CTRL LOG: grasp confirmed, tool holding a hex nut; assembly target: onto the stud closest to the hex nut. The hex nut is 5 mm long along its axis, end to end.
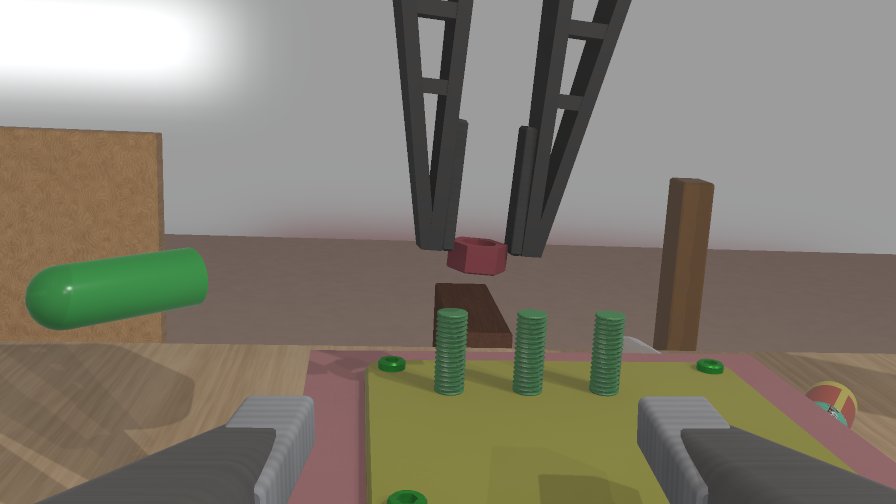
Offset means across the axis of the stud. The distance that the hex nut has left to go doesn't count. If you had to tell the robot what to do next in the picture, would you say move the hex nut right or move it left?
I'd say move it left.

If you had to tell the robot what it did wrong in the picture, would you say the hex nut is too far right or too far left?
I'd say it's too far right.

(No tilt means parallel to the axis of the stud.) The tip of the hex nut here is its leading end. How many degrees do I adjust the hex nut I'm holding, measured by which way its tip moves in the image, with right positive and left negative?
4°

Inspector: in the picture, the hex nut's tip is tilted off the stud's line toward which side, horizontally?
Left

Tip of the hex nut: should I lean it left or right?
Right.
